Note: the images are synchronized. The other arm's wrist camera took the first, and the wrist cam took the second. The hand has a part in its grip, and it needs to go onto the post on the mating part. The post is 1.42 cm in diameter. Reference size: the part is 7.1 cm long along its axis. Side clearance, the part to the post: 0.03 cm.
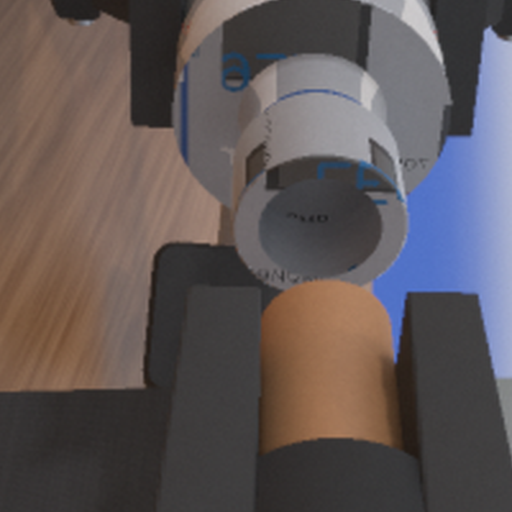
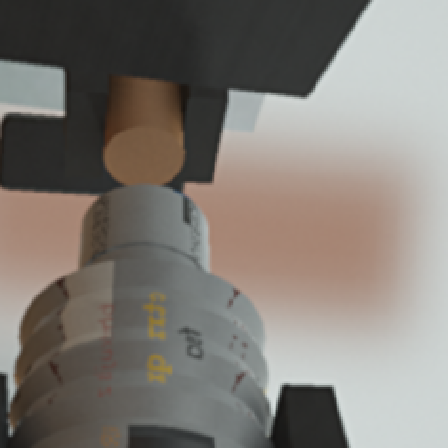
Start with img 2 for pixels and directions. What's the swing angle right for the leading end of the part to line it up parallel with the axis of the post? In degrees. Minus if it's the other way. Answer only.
-1
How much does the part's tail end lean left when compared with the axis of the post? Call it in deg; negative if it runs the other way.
1
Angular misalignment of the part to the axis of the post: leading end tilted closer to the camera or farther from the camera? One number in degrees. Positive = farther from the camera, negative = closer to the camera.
-1
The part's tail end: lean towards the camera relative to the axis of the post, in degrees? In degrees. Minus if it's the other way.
-1
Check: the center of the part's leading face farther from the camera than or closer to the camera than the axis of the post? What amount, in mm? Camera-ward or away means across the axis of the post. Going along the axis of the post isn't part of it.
0.0 mm
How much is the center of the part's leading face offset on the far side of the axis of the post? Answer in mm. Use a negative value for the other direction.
0.0
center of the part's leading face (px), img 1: [320, 229]
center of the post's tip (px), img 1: [325, 331]
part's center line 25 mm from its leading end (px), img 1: [312, 116]
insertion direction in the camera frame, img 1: [0.04, 0.56, -0.83]
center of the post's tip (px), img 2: [144, 158]
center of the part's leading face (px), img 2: [144, 230]
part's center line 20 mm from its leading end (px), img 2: [142, 321]
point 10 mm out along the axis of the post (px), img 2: [144, 195]
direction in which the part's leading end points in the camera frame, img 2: [0.01, -0.74, 0.67]
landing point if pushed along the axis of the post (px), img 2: [143, 158]
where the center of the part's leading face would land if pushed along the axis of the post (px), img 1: [324, 331]
